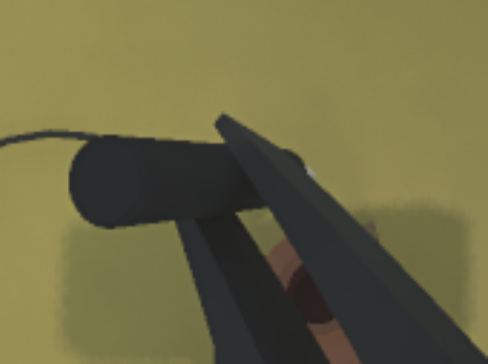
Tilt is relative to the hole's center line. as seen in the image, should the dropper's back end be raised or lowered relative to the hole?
it should be raised.
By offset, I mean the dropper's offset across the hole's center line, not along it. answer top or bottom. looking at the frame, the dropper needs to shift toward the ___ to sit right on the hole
bottom
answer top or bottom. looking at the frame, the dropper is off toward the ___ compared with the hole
top
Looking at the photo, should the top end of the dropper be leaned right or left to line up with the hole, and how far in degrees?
Right, 12°
